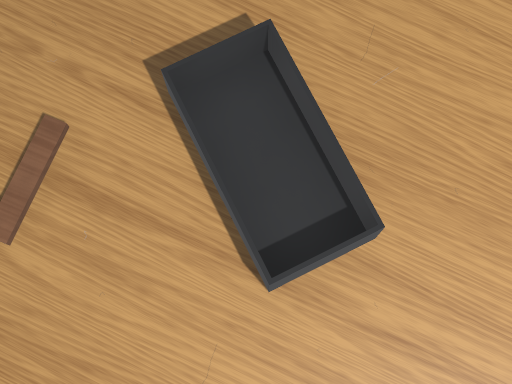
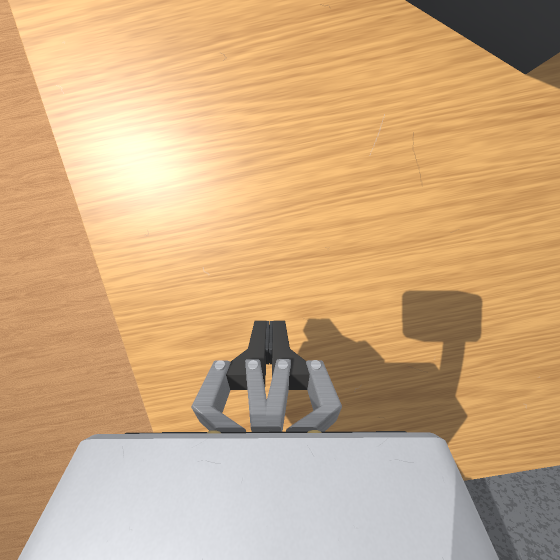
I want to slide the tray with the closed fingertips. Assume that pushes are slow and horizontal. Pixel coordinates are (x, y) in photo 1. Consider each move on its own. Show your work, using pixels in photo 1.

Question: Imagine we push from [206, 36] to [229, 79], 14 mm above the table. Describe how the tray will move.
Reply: Center of mass: [269, 157]
Looking along the push, its line passes 1 mm left of the center of mass.
That leaves almost no lever to turn it.
Answer: It slides along with almost no turn.

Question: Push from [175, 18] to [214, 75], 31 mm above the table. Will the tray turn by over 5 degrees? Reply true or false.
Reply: Center of mass: [269, 157]
Looking along the push, its line passes 1 mm right of the center of mass.
That leaves almost no lever to turn it.
Answer: false
